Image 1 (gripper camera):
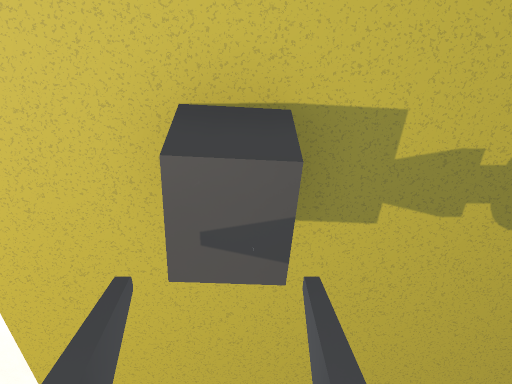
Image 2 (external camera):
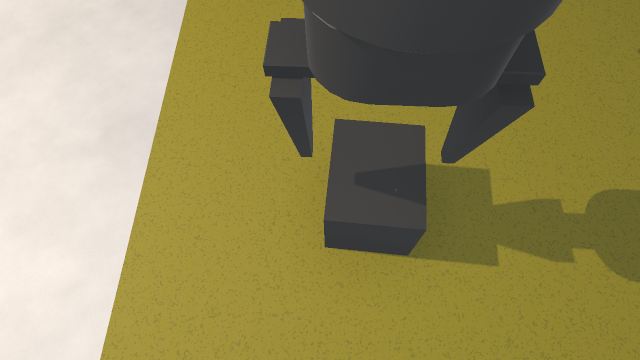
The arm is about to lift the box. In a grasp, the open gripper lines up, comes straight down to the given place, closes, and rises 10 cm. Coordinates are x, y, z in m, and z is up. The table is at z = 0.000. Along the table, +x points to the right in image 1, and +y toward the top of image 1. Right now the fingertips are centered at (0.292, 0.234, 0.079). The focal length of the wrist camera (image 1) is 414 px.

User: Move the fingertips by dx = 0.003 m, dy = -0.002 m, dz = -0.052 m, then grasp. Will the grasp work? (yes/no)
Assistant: yes

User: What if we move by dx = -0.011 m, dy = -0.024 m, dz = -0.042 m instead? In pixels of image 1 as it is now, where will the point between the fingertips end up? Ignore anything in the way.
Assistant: (203, 254)

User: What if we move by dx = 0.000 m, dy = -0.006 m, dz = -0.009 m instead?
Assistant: (220, 277)
